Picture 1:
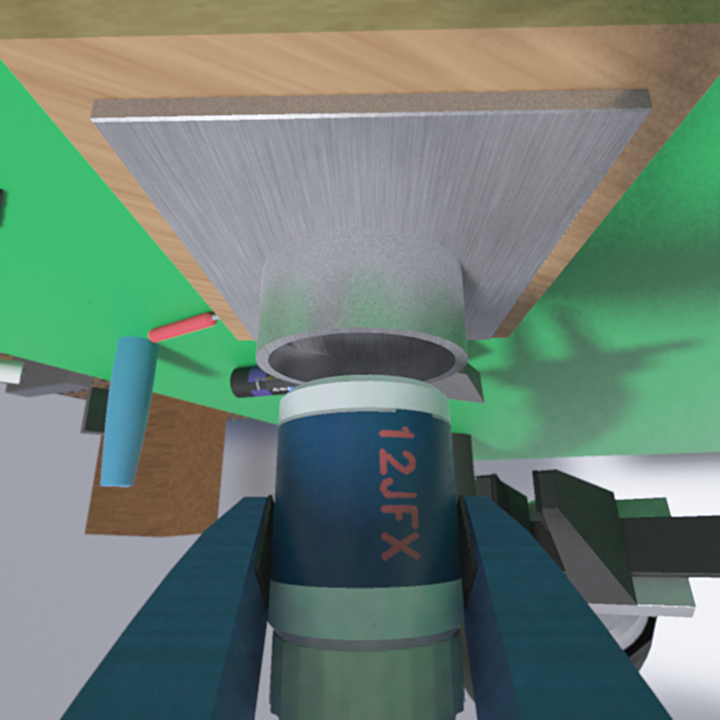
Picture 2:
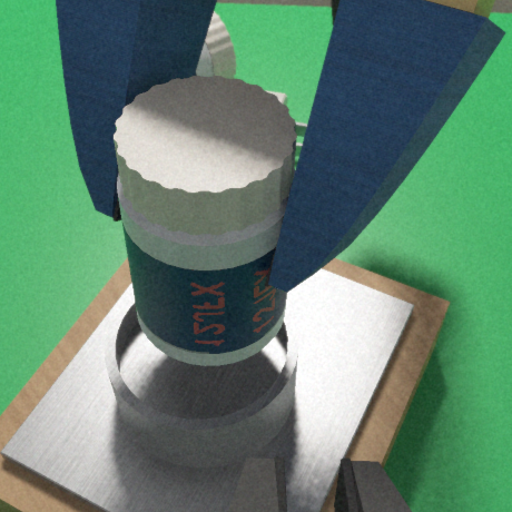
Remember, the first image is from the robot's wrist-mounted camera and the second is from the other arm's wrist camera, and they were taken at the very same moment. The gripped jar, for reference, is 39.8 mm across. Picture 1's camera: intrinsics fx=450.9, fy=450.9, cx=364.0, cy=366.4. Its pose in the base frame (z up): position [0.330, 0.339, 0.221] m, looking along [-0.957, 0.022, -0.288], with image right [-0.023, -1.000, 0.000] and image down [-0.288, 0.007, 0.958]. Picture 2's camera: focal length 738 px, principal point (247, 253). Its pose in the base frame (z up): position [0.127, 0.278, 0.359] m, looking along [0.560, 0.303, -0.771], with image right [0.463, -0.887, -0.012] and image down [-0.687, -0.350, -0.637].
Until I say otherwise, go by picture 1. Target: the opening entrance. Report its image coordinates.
(361, 365)
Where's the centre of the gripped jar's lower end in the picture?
(364, 397)
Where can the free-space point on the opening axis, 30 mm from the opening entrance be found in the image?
(361, 486)
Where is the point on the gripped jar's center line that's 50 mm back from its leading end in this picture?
(366, 634)
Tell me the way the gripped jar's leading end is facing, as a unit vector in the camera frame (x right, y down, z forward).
[-0.01, -0.94, 0.33]
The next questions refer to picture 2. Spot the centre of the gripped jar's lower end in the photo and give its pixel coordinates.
(211, 307)
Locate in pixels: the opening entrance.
(201, 340)
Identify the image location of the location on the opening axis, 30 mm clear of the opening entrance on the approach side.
(194, 273)
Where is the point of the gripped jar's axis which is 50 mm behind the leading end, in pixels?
(207, 167)
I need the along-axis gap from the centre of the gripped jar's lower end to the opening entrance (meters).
0.010 m
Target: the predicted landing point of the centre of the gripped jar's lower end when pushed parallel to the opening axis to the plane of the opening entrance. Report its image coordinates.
(213, 327)
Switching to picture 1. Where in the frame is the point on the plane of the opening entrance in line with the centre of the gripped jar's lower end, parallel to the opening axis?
(364, 359)
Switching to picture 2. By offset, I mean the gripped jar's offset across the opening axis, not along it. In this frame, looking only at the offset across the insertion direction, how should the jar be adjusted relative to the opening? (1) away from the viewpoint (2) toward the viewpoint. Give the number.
2
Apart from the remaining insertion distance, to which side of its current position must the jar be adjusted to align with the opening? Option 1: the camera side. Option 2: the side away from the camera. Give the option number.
1
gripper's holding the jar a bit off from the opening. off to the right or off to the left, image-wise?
to the right
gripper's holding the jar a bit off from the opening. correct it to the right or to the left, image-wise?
to the left
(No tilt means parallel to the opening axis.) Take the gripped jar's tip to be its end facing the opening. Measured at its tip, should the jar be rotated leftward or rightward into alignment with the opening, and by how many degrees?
Rightward, 1.8°
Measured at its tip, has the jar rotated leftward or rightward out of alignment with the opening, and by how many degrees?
Leftward, 1.8°
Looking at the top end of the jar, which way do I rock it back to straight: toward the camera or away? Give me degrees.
Toward the camera, 1.6°
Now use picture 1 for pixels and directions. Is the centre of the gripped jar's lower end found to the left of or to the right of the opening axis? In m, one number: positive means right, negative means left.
0.001
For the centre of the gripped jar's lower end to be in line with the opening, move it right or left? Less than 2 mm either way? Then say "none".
none
